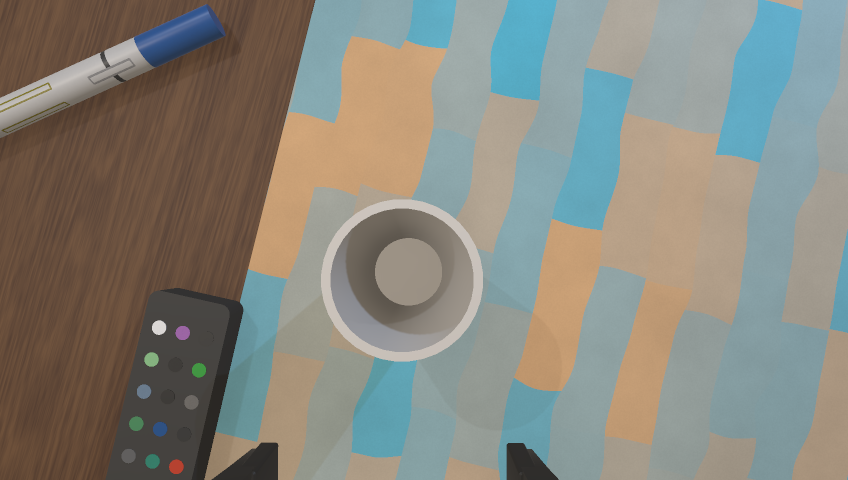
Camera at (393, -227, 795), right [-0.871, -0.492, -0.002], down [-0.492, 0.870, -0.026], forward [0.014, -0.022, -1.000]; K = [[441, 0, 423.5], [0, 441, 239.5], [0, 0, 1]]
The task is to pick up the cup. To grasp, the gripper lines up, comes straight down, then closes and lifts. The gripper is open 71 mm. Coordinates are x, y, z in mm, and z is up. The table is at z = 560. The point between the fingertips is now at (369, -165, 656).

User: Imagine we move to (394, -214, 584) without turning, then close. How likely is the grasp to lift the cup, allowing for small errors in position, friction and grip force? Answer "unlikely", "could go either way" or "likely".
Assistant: likely

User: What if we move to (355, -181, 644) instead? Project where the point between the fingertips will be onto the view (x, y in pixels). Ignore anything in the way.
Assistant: (454, 424)

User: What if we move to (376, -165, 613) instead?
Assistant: (386, 404)

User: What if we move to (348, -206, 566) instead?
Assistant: (479, 329)
